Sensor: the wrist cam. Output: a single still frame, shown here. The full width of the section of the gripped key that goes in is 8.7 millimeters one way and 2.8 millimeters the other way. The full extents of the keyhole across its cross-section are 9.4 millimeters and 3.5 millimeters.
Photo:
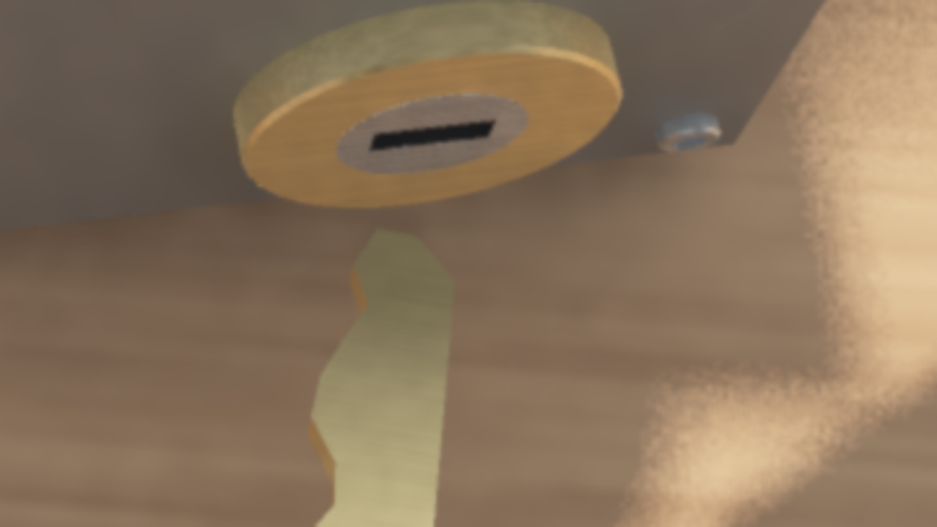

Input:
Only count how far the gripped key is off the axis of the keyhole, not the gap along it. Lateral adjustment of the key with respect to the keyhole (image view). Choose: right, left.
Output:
Right
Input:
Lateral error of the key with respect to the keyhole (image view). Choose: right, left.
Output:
Left
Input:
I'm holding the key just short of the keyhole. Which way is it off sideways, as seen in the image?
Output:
Left.
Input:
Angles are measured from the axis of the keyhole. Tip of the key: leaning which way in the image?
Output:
Right
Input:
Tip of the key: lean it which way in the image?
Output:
Left
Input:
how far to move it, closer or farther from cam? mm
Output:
farther, 10 mm
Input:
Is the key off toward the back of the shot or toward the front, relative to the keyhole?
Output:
Toward the front
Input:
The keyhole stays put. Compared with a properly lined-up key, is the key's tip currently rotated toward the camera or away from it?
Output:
The tip is rotated 13° away from the camera.
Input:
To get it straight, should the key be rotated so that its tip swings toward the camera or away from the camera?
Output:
Toward the camera
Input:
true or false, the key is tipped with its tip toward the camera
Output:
false
